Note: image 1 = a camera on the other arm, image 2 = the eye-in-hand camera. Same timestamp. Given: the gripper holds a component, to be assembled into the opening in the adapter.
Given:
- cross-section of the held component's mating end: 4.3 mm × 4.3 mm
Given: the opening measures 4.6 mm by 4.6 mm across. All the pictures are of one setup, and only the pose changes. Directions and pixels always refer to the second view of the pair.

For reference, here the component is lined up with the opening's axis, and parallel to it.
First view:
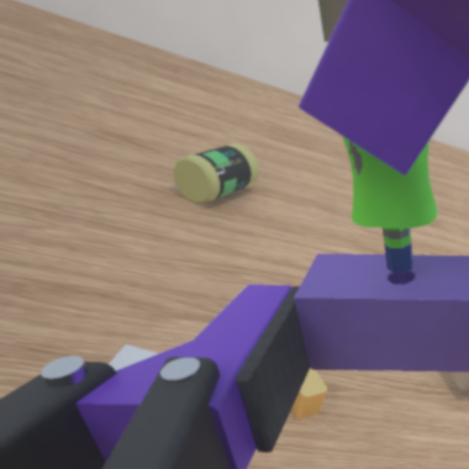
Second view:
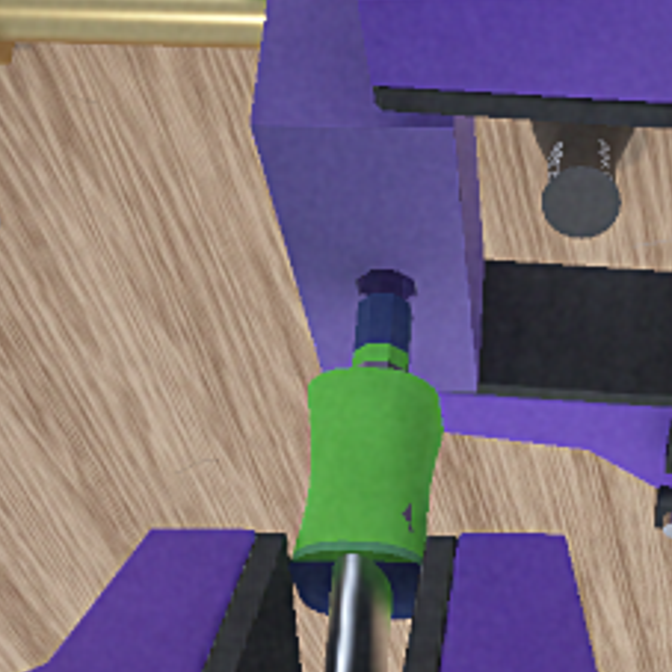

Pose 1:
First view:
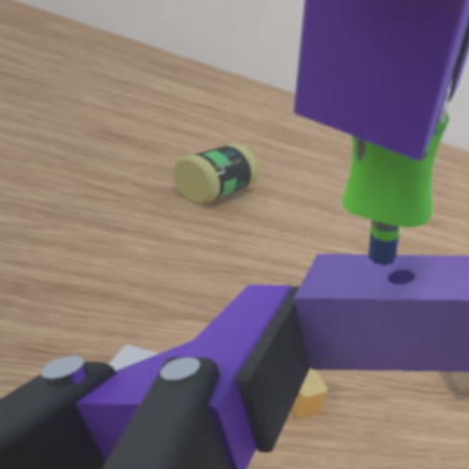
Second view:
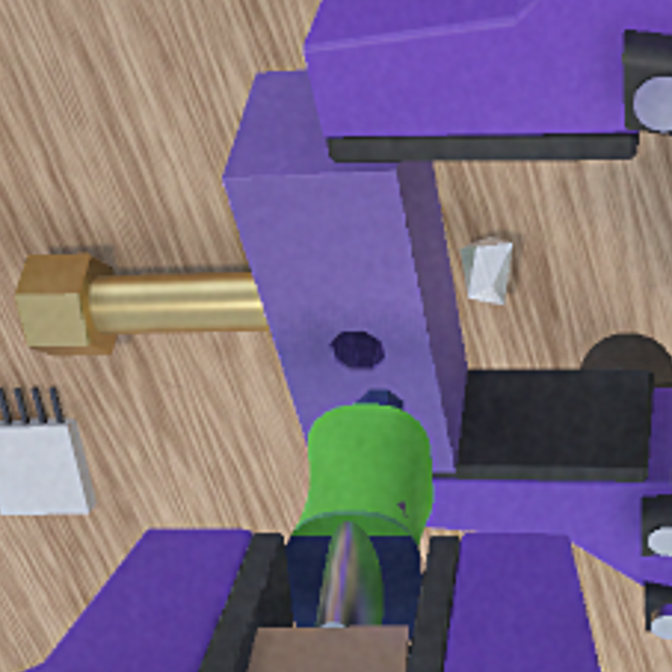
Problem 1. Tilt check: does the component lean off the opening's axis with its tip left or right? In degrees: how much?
1° left

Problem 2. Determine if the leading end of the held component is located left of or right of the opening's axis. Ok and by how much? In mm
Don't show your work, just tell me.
3 mm right

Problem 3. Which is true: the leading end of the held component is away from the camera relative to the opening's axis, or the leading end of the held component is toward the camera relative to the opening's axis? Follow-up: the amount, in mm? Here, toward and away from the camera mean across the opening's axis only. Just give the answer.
2 mm away

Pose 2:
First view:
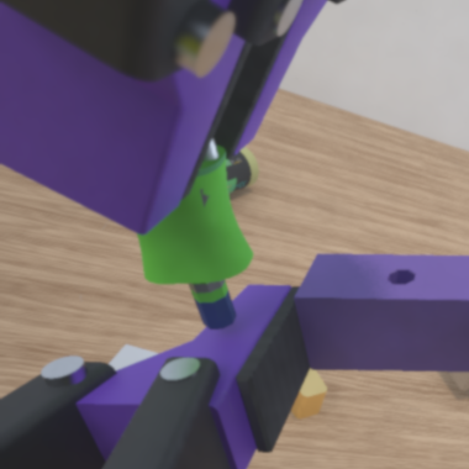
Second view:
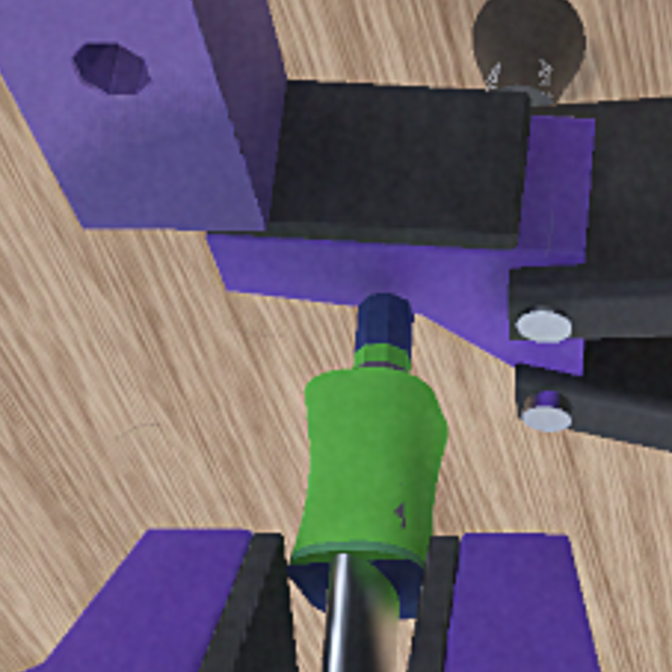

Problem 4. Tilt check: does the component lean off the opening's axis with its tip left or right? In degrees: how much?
0°

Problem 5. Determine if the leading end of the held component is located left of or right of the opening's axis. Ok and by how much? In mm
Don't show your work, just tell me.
22 mm right

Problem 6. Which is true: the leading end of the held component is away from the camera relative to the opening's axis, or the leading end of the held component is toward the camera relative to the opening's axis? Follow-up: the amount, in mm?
20 mm away
